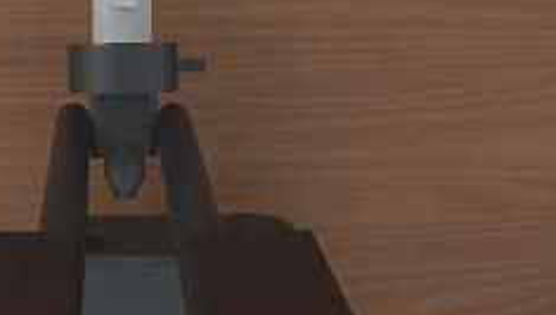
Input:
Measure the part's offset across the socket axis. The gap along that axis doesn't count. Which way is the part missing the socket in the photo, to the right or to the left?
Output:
It's missing it to the right.

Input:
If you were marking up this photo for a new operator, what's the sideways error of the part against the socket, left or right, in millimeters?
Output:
Right, 5.0 mm

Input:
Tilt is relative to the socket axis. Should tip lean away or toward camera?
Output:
away

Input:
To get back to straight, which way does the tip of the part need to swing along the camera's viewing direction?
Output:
Away from the camera

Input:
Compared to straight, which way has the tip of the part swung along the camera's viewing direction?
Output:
Toward the camera
